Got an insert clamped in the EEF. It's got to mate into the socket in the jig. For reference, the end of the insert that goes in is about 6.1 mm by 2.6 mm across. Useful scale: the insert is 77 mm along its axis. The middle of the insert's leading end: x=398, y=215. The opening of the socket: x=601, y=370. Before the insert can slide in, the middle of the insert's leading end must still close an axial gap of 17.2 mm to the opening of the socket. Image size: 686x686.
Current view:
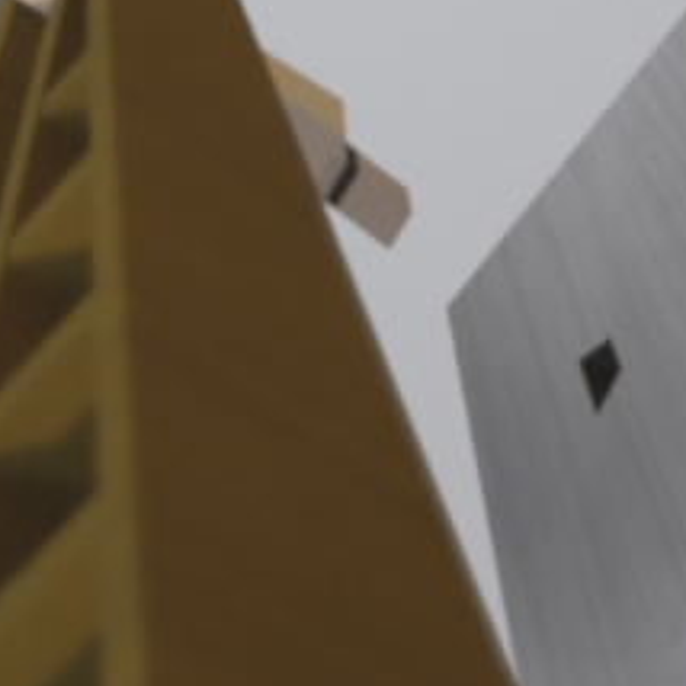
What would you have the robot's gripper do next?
It's lined up and straight, so push it straight in.
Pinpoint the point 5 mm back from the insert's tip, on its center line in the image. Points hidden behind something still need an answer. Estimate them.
x=340, y=170
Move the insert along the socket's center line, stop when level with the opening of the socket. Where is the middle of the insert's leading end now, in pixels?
x=601, y=371
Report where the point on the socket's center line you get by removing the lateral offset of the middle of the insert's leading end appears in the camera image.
x=398, y=214
